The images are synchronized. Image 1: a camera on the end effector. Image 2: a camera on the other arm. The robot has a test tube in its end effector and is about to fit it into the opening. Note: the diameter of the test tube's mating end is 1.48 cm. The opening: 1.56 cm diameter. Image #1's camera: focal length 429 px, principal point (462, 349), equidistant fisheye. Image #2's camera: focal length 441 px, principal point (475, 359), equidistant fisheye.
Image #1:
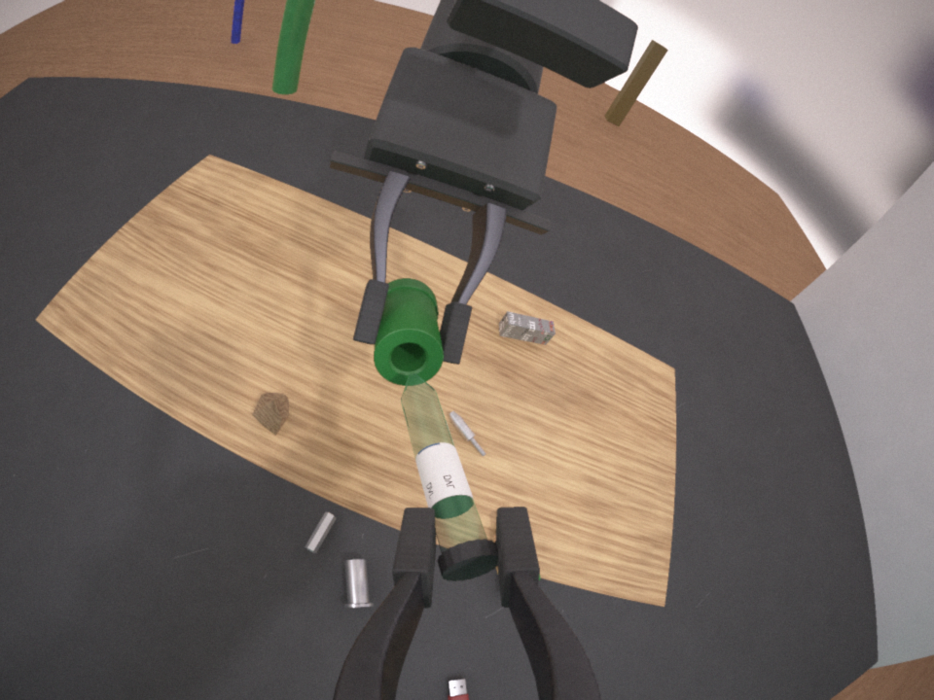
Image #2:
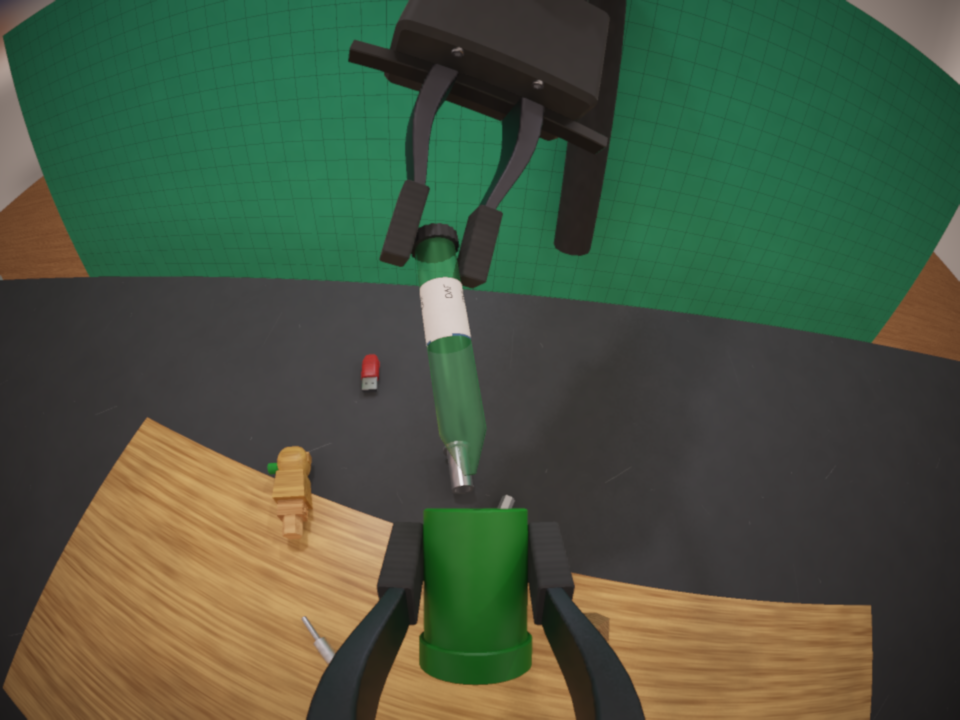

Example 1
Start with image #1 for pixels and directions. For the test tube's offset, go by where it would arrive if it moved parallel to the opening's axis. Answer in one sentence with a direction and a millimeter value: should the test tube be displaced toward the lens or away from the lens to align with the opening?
It should be displaced 2 mm toward the lens.
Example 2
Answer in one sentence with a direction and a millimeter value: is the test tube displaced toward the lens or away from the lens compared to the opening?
It is displaced 2 mm away from the lens.
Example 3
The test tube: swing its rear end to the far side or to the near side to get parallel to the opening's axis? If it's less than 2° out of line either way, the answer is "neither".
near side
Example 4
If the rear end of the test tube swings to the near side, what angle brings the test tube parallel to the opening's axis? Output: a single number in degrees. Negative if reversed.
+5
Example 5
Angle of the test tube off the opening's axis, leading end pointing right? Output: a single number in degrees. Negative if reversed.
-8
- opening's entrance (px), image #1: (408, 359)
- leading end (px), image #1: (412, 376)
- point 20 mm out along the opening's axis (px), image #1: (410, 387)
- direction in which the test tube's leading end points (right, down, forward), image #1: [-0.27, -0.61, 0.74]
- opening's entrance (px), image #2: (475, 509)
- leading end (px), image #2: (470, 474)
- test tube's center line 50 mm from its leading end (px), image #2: (446, 326)
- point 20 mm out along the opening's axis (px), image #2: (475, 444)
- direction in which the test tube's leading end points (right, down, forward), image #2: [0.16, 0.92, -0.34]
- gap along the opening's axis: 1.1 cm
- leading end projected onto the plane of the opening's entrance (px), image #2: (469, 509)
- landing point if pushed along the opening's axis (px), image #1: (411, 361)
